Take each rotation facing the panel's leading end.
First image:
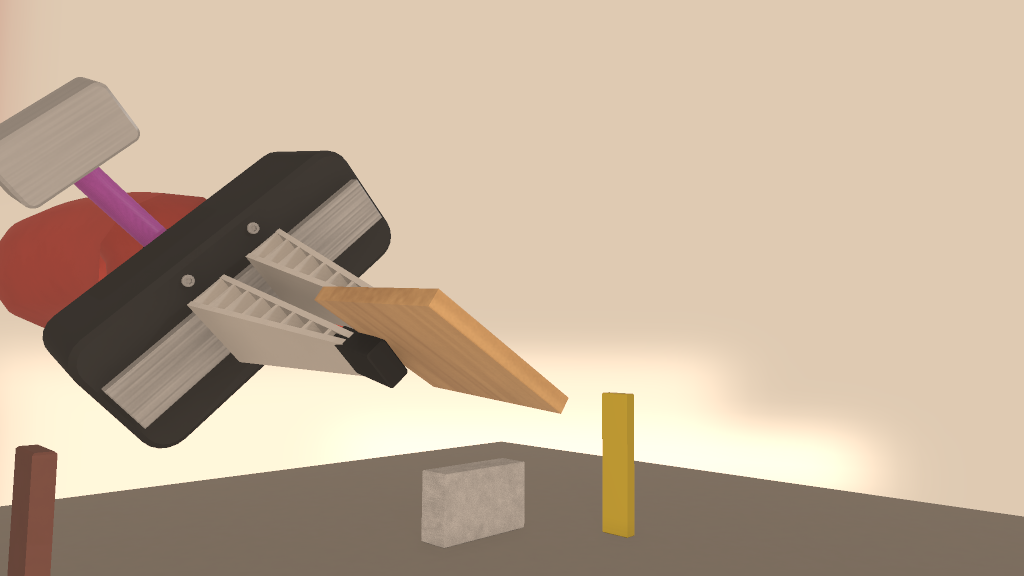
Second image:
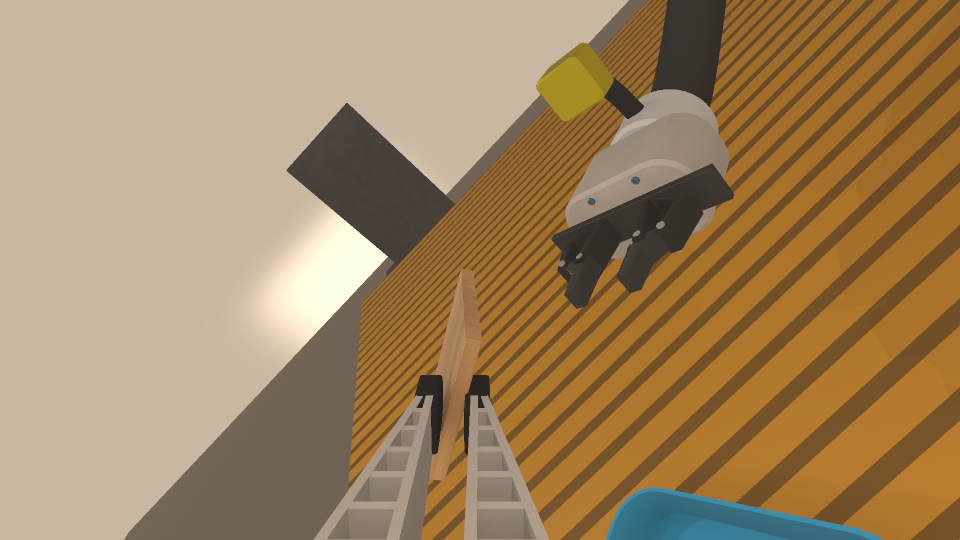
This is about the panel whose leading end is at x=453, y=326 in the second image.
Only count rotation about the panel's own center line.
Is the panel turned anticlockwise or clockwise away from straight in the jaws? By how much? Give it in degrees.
13° anticlockwise
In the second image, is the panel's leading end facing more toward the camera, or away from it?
Away
